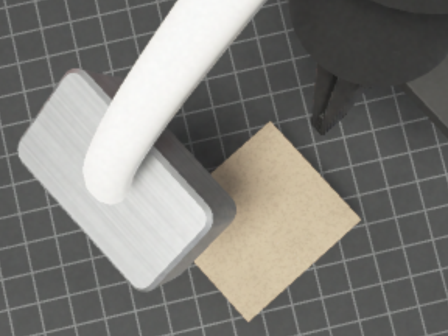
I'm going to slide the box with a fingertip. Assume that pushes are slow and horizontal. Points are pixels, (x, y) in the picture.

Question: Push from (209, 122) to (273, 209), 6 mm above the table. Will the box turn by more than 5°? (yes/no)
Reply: yes
